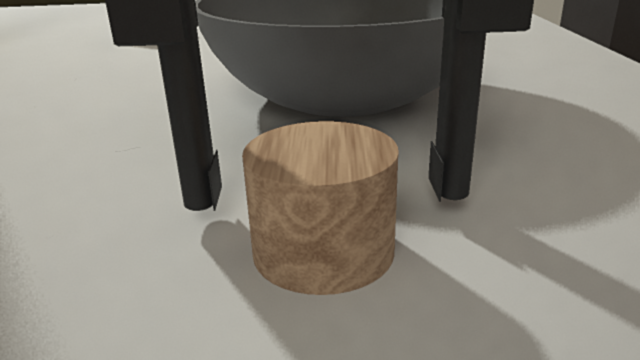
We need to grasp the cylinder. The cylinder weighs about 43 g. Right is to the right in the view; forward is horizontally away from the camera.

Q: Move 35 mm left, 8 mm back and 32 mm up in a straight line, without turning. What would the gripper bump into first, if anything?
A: The cylinder
